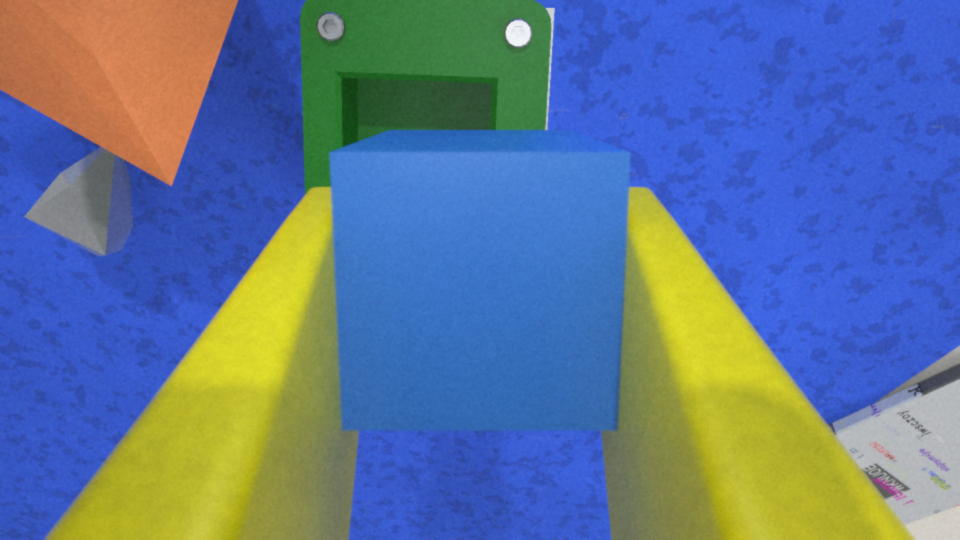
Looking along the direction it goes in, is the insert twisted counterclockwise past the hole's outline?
Yes.
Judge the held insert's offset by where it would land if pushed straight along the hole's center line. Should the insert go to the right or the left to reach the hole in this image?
The left
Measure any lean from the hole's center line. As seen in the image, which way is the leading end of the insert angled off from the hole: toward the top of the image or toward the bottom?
bottom
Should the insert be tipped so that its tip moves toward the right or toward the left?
Its tip should move toward the right.
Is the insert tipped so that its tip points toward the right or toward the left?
Its tip points toward the left.
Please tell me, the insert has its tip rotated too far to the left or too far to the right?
Too far to the left.
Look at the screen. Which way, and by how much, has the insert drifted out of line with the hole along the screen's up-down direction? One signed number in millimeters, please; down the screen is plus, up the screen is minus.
+3.8 mm
